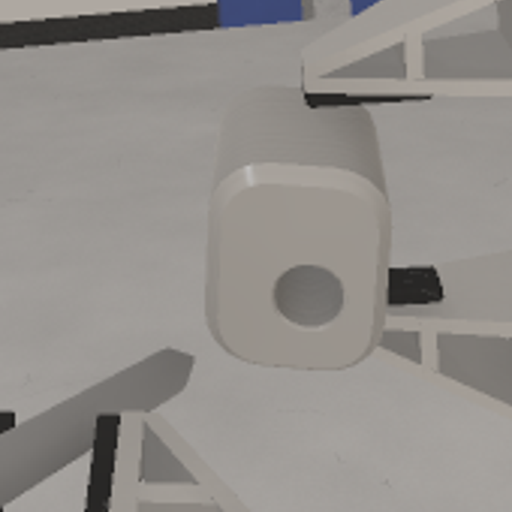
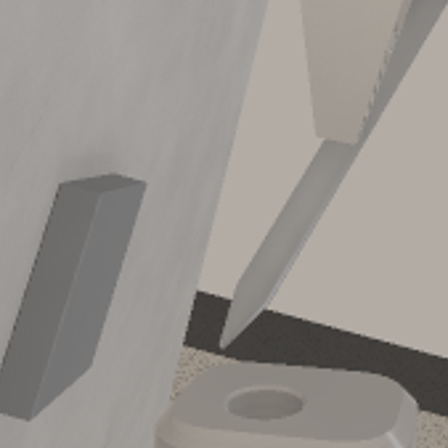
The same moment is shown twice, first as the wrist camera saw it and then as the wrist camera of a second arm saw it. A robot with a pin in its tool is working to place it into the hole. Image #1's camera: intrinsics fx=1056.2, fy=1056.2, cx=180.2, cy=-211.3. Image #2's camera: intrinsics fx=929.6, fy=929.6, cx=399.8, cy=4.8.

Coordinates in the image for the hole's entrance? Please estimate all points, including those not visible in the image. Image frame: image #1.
[309, 298]
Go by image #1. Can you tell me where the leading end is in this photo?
[192, 358]
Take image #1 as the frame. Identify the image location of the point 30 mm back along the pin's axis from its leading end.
[56, 437]
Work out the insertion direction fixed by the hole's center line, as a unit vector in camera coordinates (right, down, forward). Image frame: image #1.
[0.09, -0.19, 0.98]
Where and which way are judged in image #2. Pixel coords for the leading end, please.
[221, 347]
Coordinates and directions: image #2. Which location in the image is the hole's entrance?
[265, 401]
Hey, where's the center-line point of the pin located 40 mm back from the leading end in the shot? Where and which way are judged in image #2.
[407, 36]
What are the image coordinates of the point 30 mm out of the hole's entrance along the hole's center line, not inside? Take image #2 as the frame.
[280, 82]
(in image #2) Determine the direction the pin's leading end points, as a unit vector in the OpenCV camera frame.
[-0.50, 0.83, -0.26]
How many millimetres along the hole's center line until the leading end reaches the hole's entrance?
0.3 mm
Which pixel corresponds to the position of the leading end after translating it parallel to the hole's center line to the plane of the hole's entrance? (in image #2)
[221, 350]
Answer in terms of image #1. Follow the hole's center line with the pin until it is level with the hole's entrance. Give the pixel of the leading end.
[192, 356]
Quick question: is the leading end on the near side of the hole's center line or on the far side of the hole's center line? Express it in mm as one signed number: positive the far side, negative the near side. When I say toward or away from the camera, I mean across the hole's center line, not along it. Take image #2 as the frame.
+13.5
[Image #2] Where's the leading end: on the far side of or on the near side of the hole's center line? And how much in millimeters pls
far side, 13.5 mm
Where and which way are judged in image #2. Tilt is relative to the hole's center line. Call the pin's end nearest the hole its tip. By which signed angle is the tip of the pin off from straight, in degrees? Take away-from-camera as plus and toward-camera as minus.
-12°
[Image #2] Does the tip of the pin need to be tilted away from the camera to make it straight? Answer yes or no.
yes
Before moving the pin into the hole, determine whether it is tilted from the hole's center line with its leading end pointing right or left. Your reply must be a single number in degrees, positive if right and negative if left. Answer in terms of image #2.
-30
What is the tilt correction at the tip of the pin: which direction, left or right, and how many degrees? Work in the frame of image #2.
Right, 30°
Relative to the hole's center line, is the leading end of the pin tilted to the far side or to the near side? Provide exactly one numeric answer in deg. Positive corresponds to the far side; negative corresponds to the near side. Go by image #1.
+27
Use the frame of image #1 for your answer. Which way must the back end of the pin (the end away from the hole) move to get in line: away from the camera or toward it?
Away from the camera
